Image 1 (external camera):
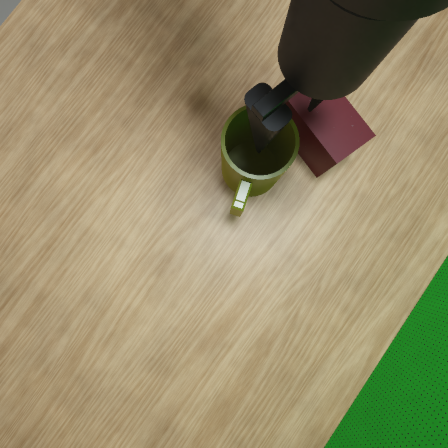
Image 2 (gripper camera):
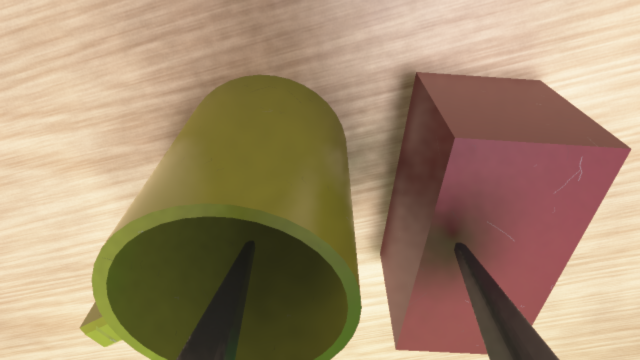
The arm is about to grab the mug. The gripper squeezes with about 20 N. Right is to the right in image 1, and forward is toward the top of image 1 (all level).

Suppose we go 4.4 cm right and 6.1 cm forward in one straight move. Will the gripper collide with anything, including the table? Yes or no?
Yes
